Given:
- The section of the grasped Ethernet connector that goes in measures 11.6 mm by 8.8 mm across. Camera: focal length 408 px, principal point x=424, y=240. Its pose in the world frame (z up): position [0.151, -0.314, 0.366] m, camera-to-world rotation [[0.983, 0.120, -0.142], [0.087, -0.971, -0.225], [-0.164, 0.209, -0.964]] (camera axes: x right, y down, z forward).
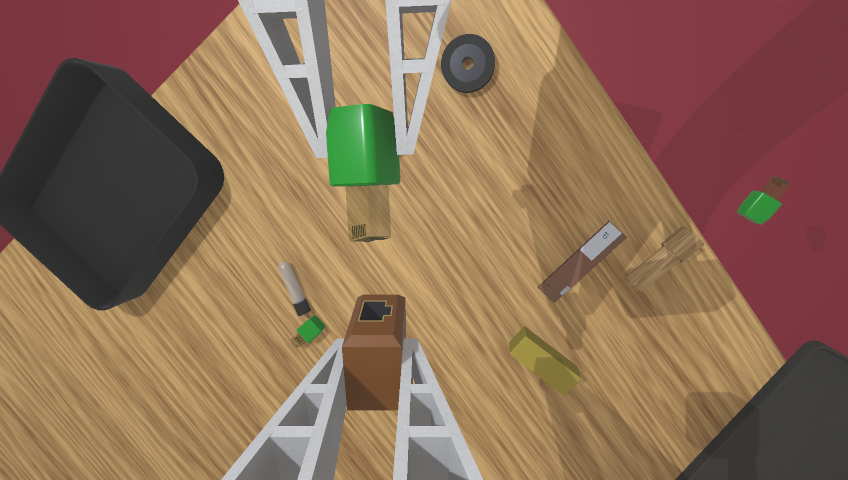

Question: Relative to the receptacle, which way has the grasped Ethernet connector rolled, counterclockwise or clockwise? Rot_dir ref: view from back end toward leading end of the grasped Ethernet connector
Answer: clockwise

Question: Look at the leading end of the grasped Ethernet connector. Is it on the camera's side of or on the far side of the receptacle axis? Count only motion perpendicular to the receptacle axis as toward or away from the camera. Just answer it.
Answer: camera's side

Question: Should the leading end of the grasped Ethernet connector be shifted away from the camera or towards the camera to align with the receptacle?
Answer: away

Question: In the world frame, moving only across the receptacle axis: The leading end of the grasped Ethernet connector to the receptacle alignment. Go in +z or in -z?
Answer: -z

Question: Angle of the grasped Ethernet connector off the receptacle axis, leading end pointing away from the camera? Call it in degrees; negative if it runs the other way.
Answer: -13

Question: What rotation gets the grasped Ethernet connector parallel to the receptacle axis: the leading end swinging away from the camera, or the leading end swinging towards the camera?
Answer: away

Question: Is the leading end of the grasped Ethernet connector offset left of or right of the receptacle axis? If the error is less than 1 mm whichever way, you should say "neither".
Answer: neither

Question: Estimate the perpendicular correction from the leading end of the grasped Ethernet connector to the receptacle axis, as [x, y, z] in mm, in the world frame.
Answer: [-1.8, 0.6, -5.0]

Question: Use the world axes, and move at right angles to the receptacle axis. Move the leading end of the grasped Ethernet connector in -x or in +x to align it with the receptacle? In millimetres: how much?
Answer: -x, 2 mm

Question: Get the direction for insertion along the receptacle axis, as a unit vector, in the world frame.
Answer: [0.06, -0.99, -0.15]

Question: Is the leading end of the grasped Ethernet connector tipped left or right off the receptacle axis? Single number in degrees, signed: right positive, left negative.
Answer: 0

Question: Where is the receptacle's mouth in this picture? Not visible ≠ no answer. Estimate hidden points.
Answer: x=372, y=310

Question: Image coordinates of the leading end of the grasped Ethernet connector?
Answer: x=369, y=238

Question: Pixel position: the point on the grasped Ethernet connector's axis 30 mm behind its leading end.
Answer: x=363, y=130

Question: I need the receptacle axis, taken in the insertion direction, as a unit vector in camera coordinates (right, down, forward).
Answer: [0.00, 0.94, 0.35]

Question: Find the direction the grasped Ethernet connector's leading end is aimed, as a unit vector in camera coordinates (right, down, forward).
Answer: [0.04, 0.99, 0.13]

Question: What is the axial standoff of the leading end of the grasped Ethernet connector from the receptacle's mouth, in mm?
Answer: 26 mm

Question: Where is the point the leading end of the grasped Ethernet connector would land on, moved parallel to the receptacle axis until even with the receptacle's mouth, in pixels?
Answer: x=373, y=319

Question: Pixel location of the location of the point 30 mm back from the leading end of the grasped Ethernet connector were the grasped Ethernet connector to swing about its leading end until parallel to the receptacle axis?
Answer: x=364, y=129
